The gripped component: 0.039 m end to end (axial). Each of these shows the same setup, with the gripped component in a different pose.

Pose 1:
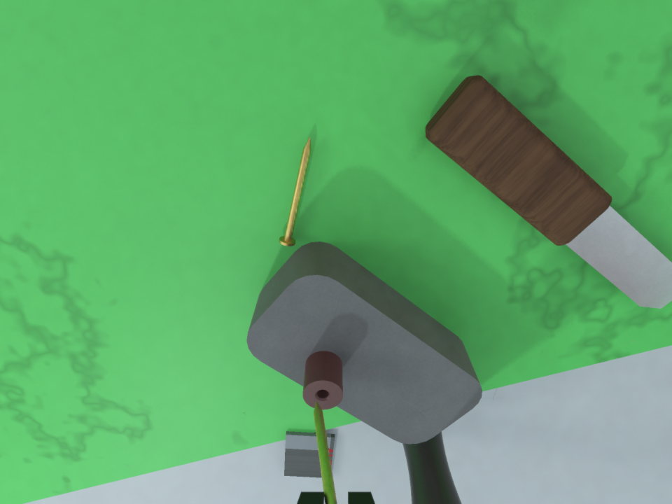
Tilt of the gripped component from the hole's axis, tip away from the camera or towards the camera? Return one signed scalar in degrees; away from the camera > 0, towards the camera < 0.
2.7
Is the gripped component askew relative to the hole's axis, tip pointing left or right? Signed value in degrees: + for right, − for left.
-8.4
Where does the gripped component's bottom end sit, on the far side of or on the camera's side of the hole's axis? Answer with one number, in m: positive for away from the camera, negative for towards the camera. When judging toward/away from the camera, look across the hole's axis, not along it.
-0.0098
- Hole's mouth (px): (322, 395)

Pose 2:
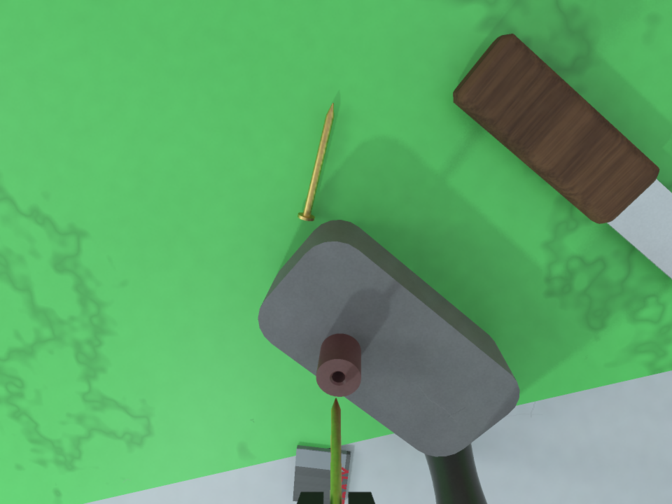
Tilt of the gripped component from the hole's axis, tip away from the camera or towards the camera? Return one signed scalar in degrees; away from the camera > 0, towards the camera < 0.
-7.5
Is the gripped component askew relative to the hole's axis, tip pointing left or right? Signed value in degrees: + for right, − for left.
-3.9
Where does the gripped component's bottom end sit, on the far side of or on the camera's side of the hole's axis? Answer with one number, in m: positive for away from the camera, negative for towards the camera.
0.0052
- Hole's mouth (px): (338, 378)

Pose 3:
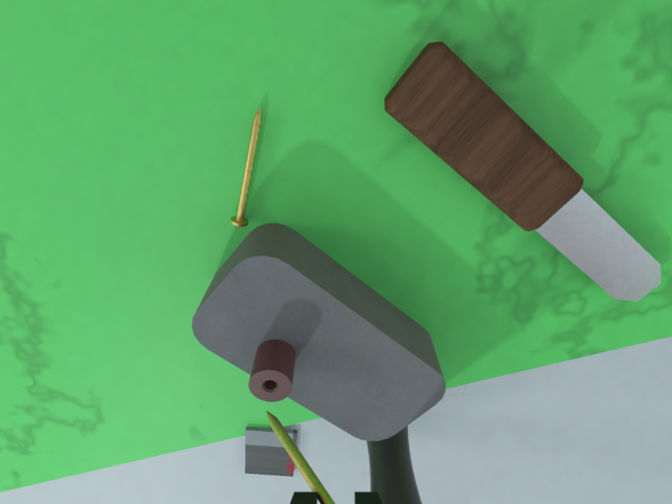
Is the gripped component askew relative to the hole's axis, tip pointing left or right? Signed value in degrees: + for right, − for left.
-33.9
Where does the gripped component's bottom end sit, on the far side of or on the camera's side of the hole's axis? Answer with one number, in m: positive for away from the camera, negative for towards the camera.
-0.0015
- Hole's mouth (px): (270, 386)
